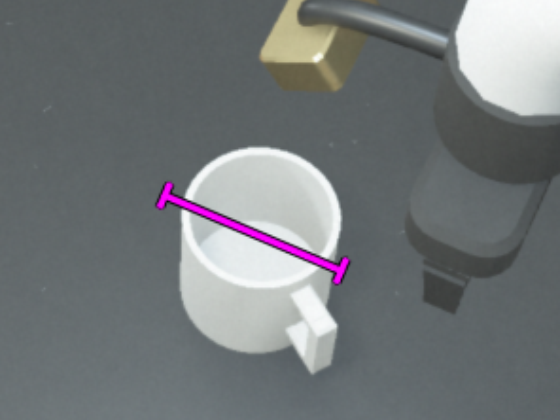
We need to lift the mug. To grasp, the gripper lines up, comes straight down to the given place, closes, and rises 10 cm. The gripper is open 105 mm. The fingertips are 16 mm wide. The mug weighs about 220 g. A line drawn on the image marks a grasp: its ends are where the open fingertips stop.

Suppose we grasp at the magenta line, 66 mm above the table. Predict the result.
It's held firmly, and lifts cleanly.
